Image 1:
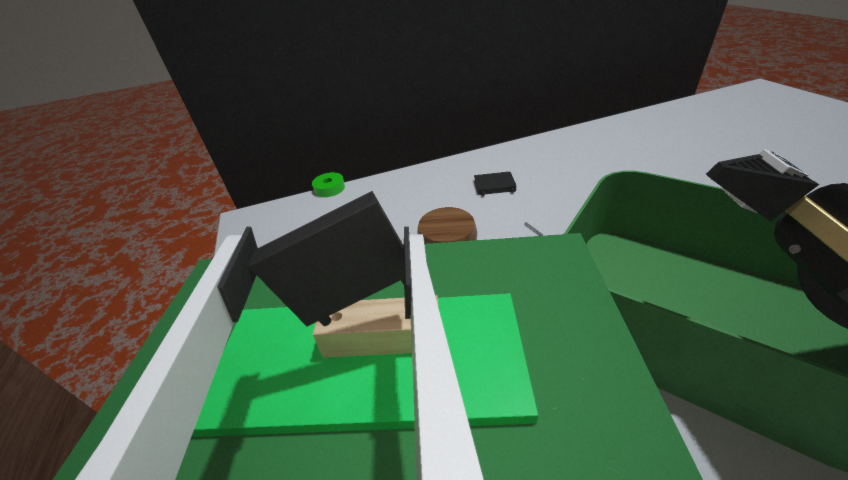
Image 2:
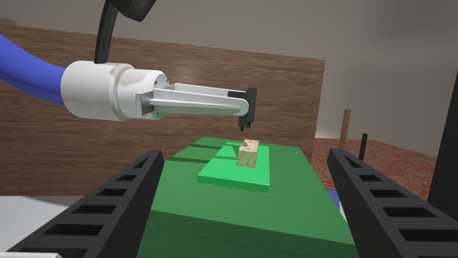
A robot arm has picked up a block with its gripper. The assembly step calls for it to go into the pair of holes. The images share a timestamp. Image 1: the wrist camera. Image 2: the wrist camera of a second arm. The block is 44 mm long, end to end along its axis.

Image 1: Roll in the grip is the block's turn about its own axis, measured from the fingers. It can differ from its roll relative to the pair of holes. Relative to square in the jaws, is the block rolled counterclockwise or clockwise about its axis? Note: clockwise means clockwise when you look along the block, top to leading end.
Counterclockwise

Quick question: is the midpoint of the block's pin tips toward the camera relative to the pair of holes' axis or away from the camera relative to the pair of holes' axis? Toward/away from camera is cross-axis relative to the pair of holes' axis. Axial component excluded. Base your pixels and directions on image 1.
Toward

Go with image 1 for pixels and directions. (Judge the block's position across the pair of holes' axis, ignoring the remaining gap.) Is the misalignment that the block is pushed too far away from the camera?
No

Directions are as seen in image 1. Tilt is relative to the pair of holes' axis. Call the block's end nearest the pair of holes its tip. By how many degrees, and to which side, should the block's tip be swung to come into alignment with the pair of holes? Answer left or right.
15.5 degrees, left

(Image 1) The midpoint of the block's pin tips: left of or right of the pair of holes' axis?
Left

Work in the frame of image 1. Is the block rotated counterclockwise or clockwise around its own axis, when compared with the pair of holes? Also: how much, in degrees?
Counterclockwise, 16.0 deg

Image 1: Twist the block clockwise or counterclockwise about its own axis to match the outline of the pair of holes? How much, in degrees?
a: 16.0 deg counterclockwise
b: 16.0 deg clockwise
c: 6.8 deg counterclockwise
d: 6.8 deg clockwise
b
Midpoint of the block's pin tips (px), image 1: [367, 302]
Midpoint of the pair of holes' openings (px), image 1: [376, 314]
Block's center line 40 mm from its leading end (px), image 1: [317, 235]
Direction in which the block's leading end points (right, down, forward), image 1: [0.37, 0.71, 0.61]
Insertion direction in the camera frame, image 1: [0.09, 0.77, 0.64]
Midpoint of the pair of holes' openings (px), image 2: [249, 144]
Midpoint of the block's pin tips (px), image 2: [244, 129]
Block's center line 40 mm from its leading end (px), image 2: [247, 96]
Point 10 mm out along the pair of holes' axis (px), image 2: [250, 136]
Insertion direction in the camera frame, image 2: [-0.07, 0.98, 0.16]
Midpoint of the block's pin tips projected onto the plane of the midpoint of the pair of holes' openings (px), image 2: [243, 144]
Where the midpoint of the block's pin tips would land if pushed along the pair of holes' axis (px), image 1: [375, 327]
